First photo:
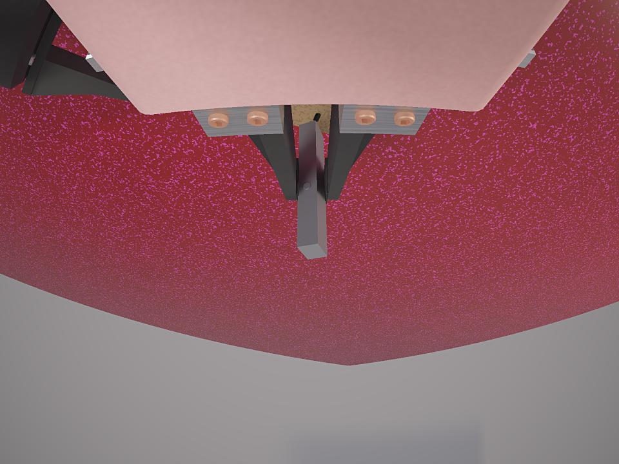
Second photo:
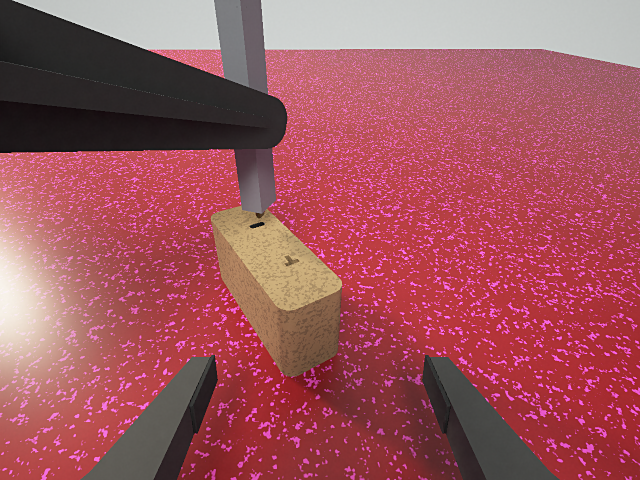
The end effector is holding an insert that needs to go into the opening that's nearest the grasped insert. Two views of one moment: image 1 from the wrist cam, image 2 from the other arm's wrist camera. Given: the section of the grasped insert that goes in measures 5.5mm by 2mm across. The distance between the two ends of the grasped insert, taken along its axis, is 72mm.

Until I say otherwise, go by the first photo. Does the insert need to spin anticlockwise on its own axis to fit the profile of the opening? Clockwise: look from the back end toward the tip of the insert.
no

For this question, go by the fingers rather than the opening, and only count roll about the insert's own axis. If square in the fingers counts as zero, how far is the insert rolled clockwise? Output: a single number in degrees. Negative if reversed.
-19
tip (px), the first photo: [311, 124]
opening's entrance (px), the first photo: [316, 117]
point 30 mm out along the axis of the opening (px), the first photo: [315, 160]
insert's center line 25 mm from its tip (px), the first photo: [311, 161]
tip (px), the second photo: [260, 216]
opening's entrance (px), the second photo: [257, 225]
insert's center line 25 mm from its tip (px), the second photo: [254, 155]
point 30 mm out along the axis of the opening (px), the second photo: [250, 154]
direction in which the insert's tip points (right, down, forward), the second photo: [0.00, 0.84, 0.54]
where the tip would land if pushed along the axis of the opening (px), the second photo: [261, 227]
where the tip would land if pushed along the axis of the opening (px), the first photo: [311, 117]
